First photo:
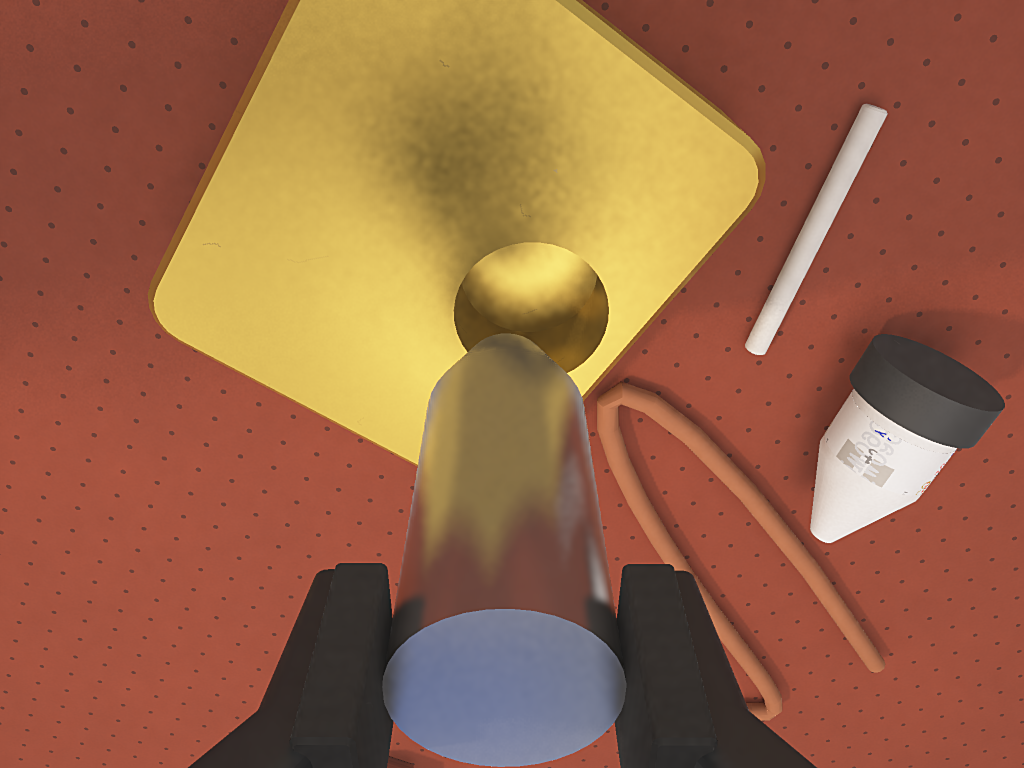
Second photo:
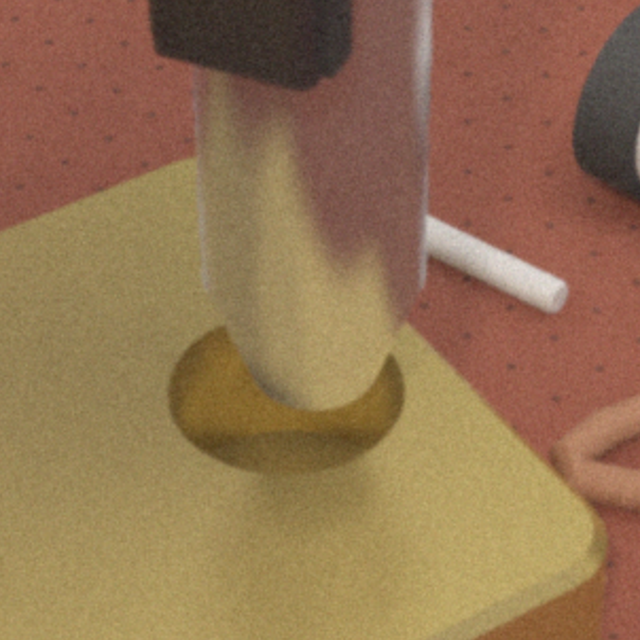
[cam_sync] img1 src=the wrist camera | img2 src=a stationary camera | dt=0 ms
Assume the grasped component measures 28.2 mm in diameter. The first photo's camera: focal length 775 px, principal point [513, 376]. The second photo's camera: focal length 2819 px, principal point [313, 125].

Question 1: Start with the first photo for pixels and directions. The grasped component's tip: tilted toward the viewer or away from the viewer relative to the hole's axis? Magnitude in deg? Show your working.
Tip at [506, 369]
50 mm back along its center line: [505, 549]
If it were straight, that would be at [505, 549]
The difference has a component of 0.0 px away from the viewer
At about 5.23 px/mm, that's 0.0 / 5.23 = 0.0 mm
Its back end leans asin(0.0 / 50) = 0° that way
Answer: 0°

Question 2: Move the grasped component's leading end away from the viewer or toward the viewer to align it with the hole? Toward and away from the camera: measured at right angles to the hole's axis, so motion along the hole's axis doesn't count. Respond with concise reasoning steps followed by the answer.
The first photo: tip at [506, 369], hole at [531, 315]
The second photo: tip at [314, 366], hole at [286, 390]
Let g be the gap along the axis, d the offset away from the first photo's camera, and s the offset to the right in the first photo
s ≈ -5.3 mm
In the first photo it looks 10.3 mm out along the axis: 0.45 g + 0.89 d + 0.03 s = 10.3
In the second photo it looks 3.0 mm out along the axis: 0.73 g - 0.26 d + 0.64 s = 3.0
Solving: g = 11.0 mm, d = 6.2 mm
Answer: Toward
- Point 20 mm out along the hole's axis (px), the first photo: [534, 364]
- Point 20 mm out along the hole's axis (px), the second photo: [284, 277]
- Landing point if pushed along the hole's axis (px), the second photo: [315, 427]
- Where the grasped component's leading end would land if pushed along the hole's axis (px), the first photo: [506, 342]
